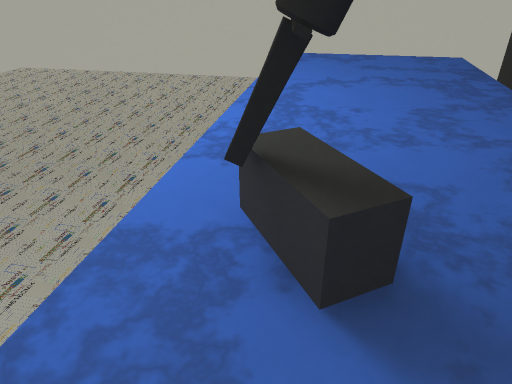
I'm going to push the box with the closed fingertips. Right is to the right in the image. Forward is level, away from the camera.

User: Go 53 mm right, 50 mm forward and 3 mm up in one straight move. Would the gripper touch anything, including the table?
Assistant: Yes.
